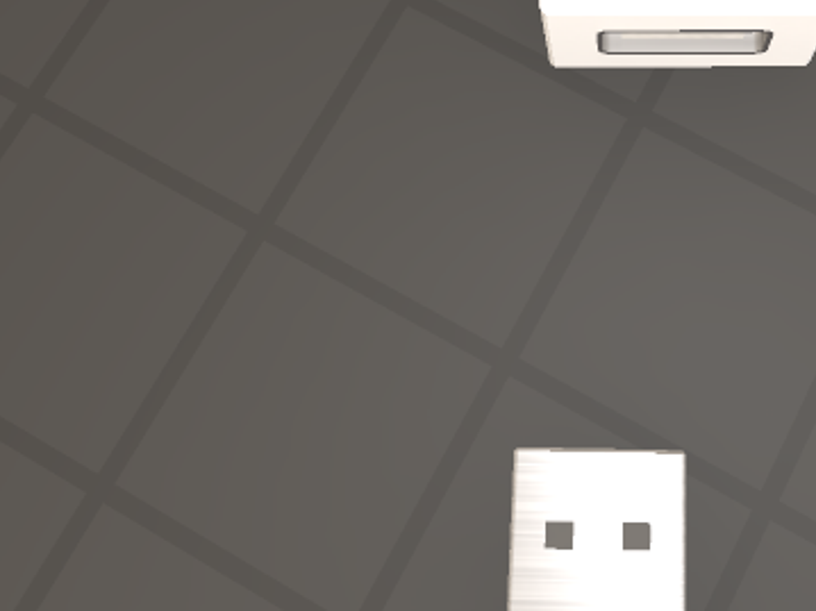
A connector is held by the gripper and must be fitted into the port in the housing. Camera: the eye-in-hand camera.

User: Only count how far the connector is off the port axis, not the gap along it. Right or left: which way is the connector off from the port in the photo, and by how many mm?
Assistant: Left, 6.5 mm

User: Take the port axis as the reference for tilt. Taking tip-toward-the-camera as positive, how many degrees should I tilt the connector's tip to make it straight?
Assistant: 2 degrees

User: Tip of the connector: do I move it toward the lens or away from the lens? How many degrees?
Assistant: Toward the lens, 2°

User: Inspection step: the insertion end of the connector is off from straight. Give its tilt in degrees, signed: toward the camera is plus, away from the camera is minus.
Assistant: -2°
